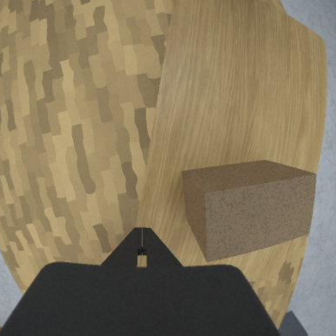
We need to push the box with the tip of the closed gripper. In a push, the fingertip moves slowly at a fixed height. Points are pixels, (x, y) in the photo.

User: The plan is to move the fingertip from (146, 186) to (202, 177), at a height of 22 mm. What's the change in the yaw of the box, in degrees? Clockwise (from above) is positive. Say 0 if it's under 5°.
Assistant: 17
